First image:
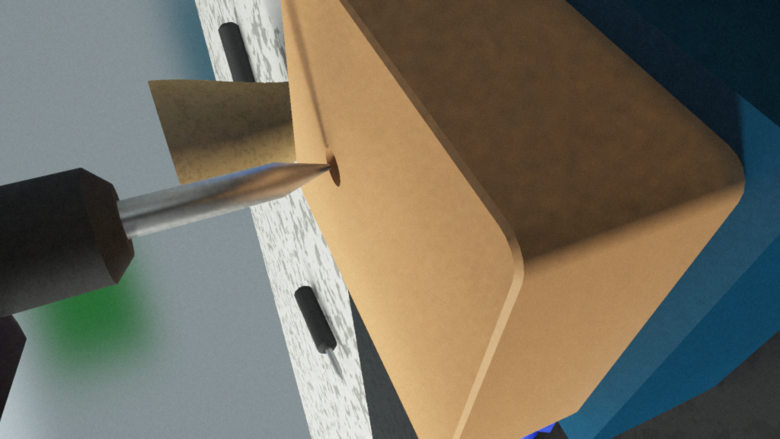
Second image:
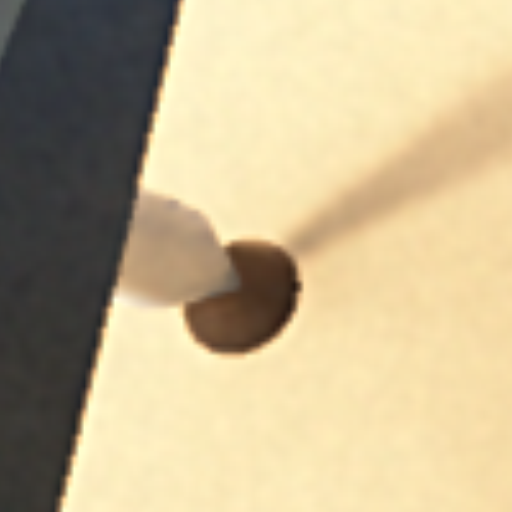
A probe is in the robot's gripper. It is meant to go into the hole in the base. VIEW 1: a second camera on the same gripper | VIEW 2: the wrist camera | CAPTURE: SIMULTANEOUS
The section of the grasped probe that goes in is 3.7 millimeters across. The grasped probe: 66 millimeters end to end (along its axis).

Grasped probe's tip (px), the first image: (329, 166)
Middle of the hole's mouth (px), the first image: (332, 166)
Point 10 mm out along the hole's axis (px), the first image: (236, 193)
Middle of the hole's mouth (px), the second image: (241, 296)
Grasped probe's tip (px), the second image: (232, 282)
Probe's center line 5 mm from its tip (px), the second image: (170, 259)
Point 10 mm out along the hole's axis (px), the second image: (103, 246)
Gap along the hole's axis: 0 mm
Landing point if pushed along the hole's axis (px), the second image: (234, 283)
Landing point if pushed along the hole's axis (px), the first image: (331, 166)
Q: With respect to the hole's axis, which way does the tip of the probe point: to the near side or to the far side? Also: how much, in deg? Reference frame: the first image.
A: Far side, 1°
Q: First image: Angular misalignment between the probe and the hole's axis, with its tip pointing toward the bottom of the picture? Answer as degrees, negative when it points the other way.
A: 1
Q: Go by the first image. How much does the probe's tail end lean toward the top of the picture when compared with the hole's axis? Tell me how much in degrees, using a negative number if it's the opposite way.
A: 1
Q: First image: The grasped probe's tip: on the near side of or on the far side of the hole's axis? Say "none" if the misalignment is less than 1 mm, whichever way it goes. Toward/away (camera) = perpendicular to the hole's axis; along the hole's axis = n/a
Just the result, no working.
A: none
